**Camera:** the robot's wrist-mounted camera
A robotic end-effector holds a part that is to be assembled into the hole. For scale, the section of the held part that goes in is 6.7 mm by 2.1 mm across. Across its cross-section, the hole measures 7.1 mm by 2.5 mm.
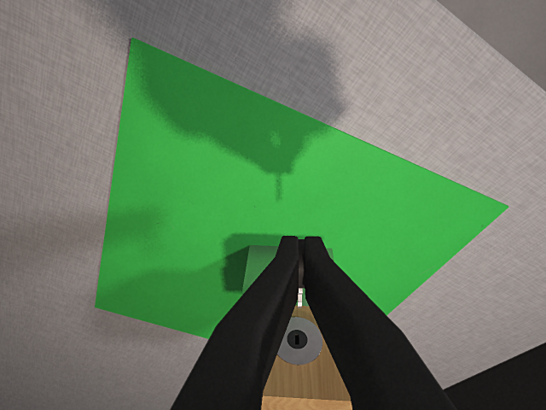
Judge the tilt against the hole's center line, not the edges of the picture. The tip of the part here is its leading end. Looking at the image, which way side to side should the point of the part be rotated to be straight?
Left

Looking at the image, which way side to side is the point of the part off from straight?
Right

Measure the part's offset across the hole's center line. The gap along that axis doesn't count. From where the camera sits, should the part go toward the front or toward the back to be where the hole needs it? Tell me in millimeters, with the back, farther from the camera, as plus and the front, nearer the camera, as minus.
+2.6 mm

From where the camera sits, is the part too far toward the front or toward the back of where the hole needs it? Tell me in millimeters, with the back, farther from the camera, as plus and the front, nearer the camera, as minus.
-2.6 mm
